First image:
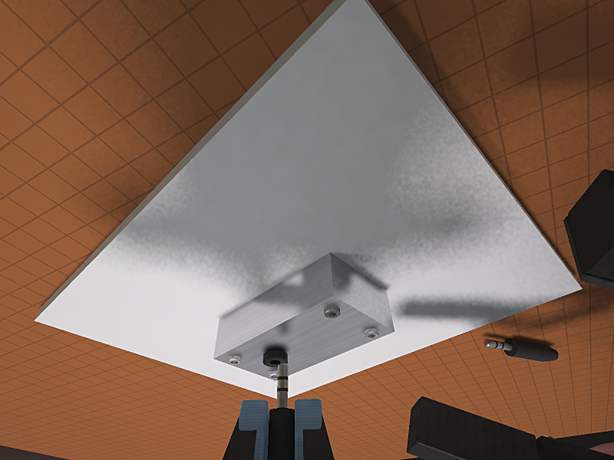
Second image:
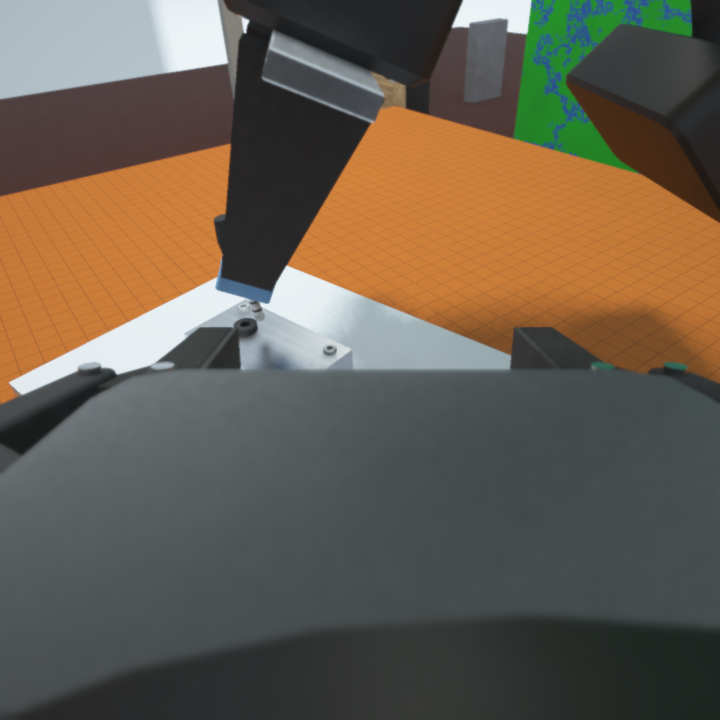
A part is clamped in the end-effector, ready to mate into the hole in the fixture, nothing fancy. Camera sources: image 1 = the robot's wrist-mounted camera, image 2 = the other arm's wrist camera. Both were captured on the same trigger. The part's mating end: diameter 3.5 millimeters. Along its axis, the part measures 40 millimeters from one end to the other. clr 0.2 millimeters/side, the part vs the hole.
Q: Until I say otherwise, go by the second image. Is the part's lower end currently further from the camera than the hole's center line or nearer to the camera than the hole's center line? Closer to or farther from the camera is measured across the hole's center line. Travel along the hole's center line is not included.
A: Nearer
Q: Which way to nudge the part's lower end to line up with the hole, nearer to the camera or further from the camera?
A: Further
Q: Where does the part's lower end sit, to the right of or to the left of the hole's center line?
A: Right
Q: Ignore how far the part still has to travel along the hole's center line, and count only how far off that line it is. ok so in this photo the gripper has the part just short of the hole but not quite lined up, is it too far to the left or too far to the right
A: too far to the right
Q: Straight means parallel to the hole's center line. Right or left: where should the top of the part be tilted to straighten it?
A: right
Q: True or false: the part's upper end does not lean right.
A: true
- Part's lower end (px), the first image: (283, 364)
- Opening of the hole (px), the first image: (275, 362)
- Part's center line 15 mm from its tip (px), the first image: (282, 413)
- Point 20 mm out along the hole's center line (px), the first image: (273, 423)
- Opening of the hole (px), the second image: (245, 324)
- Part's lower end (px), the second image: (261, 319)
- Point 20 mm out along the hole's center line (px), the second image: (235, 276)
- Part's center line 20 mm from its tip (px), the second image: (242, 272)
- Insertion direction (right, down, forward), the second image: [0.04, 0.79, 0.61]
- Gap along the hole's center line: 4 mm
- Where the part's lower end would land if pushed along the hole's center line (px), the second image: (262, 327)
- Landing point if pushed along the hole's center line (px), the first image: (283, 354)
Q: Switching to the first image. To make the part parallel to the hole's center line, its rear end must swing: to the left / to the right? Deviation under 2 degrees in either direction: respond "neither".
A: neither
